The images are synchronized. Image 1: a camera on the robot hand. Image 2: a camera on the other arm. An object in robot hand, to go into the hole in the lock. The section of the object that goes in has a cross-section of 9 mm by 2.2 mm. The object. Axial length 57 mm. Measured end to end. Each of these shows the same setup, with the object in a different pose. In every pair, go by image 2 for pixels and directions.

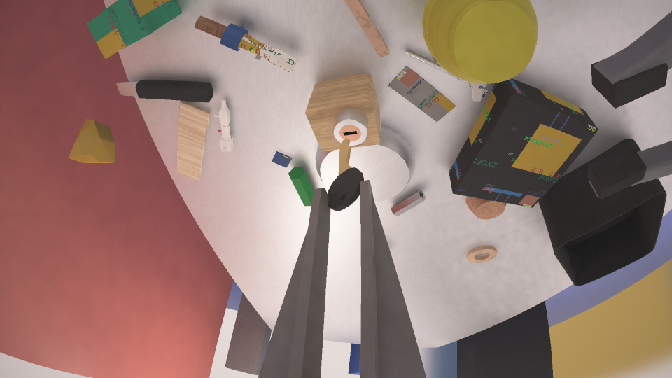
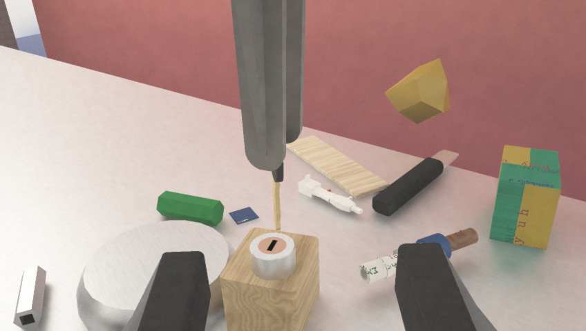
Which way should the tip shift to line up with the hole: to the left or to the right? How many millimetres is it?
left, 3 mm

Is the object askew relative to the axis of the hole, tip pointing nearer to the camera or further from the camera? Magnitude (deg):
further, 6°

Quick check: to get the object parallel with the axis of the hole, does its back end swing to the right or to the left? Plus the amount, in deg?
left, 1°

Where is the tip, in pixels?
(277, 228)

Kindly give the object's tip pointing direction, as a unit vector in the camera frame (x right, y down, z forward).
[0.01, 0.83, 0.55]

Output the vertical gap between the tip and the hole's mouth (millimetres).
10 mm

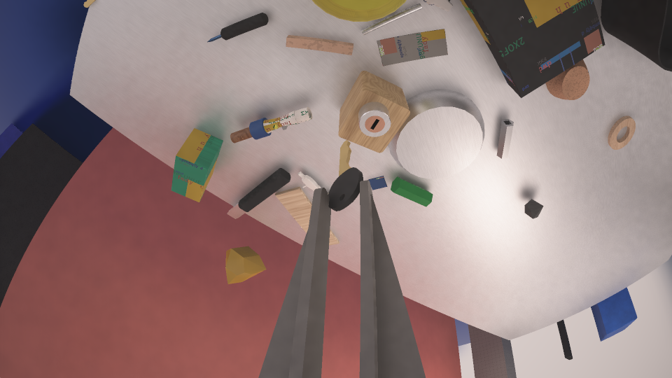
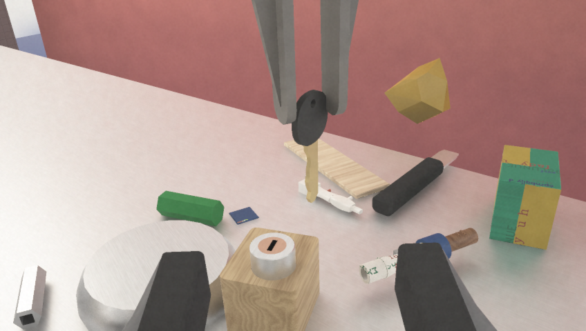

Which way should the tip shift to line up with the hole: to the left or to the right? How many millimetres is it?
left, 21 mm

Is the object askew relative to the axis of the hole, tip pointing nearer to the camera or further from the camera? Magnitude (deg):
further, 2°

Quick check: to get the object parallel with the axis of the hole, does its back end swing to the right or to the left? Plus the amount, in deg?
0°

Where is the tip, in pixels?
(311, 201)

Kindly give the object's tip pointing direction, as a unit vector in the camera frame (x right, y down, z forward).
[0.03, 0.87, 0.49]

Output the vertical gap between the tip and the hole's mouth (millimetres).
26 mm
